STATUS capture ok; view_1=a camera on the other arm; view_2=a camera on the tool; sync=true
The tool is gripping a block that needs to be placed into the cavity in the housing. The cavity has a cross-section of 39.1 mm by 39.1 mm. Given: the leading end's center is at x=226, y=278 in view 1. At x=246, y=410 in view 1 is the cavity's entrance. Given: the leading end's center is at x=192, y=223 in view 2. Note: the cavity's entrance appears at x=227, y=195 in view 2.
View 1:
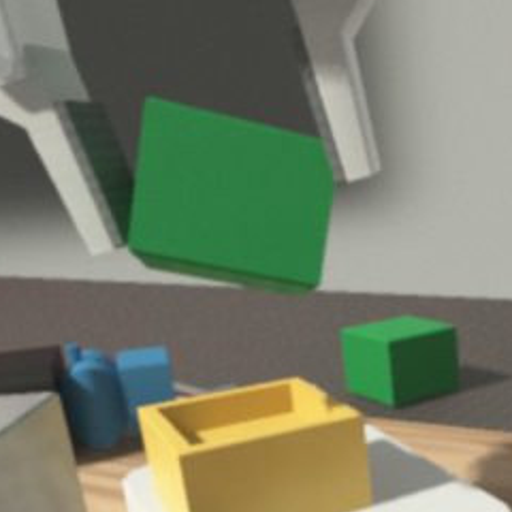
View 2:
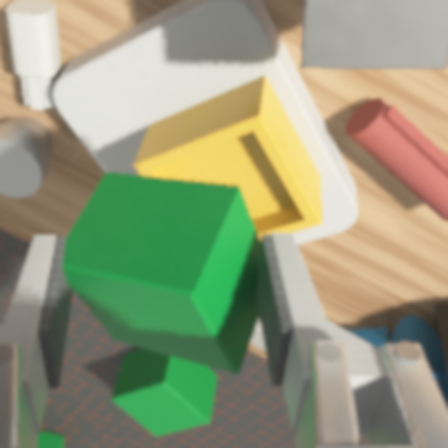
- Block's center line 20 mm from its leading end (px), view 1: x=237, y=189
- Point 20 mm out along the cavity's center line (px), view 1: x=234, y=337
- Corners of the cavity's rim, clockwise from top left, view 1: x=155, y=408, x=290, y=382, x=342, y=413, x=190, y=446
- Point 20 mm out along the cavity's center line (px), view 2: x=219, y=235
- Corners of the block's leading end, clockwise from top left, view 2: x=110, y=172, x=238, y=185, x=271, y=272, x=157, y=251
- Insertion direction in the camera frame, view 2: [0.21, -0.60, 0.77]
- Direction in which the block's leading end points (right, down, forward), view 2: [0.40, -0.75, 0.53]
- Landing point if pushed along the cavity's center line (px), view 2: x=211, y=144
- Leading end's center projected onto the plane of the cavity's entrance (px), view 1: x=251, y=433
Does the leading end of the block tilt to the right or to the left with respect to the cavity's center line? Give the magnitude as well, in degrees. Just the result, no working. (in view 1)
16° left
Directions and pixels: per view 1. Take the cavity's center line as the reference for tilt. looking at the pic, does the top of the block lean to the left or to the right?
right
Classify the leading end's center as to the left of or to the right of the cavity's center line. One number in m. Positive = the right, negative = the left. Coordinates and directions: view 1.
0.0003
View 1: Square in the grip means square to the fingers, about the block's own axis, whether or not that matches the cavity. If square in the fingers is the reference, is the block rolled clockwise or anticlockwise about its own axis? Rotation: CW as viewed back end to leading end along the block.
Anticlockwise
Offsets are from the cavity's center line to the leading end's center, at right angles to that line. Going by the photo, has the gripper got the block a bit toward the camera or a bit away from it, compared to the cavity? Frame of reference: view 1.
A bit toward the camera, 20.9 mm.
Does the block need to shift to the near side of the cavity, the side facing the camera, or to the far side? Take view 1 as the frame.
far
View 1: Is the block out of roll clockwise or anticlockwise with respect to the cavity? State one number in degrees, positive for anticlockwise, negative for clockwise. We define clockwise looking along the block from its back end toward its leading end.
-16
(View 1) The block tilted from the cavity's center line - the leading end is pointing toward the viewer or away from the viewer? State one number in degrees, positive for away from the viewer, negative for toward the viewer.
-11
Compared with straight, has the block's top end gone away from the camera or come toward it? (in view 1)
Away
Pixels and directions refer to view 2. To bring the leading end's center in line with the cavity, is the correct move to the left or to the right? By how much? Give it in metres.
0.0084 m right
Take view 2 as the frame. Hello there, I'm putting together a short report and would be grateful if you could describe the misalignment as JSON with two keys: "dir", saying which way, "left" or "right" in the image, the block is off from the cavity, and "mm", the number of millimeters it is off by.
{"dir": "left", "mm": 8.4}
